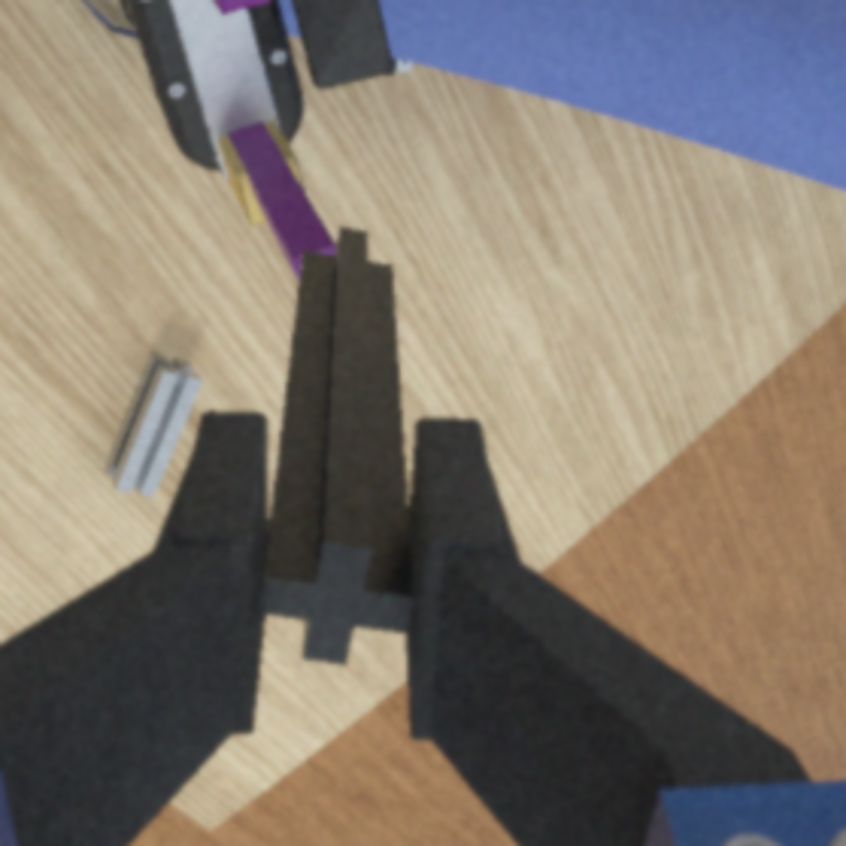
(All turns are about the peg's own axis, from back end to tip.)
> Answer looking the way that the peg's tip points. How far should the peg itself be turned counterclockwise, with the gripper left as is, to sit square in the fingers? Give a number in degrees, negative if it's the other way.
7.8

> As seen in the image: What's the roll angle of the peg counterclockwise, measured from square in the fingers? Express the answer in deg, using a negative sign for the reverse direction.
-7.8
